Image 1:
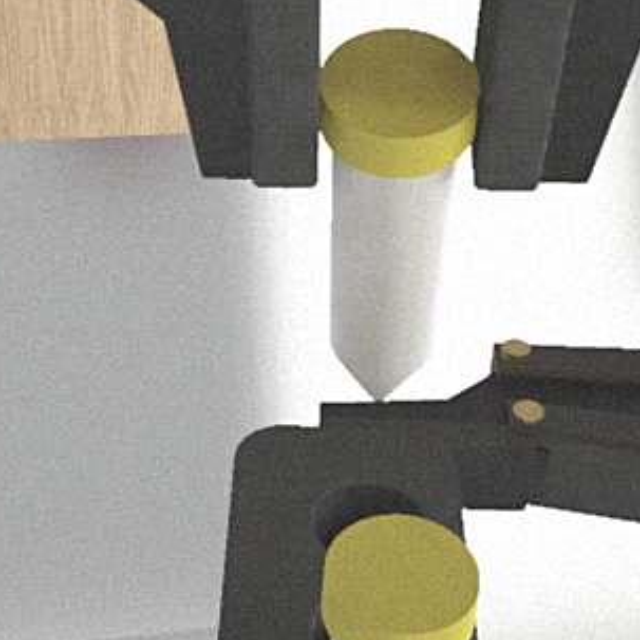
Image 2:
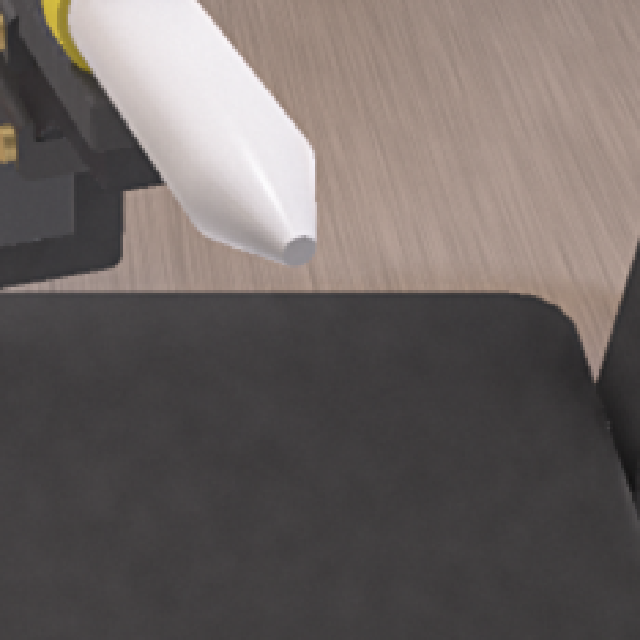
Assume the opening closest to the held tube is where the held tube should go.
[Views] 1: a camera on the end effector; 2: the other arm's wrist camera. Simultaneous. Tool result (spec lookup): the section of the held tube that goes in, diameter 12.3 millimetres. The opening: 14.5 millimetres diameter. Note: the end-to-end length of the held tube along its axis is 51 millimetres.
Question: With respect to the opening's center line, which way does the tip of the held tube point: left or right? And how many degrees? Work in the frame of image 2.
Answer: Right, 17 deg
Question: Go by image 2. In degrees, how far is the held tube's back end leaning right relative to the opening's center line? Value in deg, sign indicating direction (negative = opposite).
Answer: -17
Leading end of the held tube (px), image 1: (378, 389)
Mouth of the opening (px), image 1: (370, 521)
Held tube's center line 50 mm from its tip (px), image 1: (399, 87)
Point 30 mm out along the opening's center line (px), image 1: (389, 333)
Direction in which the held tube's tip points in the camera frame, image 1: [-0.01, 0.67, 0.74]
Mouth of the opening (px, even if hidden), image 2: (316, 412)
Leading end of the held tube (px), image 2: (299, 251)
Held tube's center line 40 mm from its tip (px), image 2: (143, 35)
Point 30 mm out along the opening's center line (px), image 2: (282, 183)
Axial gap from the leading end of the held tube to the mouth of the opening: 21 mm
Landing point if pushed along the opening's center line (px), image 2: (325, 418)
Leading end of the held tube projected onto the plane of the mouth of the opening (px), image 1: (365, 517)
